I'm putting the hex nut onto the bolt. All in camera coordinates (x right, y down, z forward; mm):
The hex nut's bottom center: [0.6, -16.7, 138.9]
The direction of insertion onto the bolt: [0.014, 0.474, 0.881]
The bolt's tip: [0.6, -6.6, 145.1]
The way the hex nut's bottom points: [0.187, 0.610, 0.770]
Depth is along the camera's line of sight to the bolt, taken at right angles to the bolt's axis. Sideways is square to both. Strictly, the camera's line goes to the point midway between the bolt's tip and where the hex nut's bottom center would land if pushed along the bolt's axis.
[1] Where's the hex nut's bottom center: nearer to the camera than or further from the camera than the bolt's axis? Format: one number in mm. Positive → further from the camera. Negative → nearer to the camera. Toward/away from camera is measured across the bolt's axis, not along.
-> 6.0
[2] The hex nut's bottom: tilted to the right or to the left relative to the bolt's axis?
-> right
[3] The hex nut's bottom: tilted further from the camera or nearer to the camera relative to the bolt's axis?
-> nearer
